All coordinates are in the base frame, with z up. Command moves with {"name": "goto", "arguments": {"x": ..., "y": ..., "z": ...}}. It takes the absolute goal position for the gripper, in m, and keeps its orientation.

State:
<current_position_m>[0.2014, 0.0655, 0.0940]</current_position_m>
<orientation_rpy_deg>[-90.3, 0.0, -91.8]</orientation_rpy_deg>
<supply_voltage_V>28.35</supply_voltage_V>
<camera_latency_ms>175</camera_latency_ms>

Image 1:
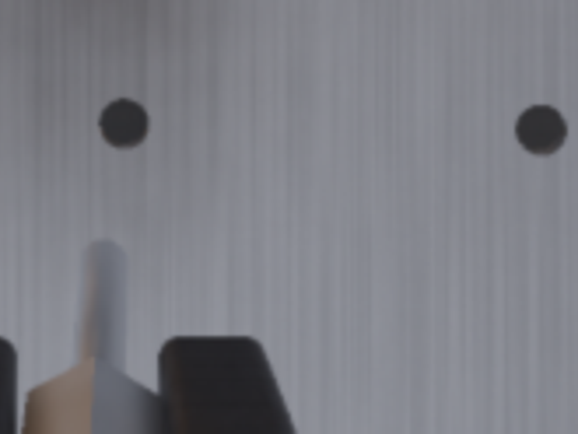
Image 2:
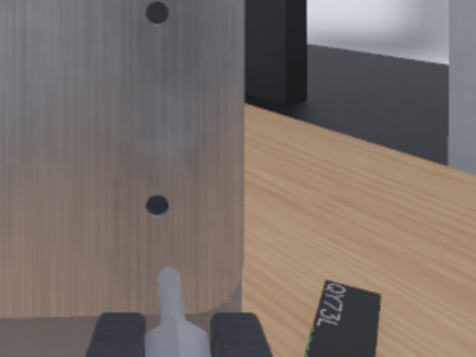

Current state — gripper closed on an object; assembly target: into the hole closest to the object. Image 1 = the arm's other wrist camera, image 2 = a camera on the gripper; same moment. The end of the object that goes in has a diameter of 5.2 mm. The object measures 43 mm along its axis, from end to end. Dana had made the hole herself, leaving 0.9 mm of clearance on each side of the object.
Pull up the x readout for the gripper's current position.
0.2014 m
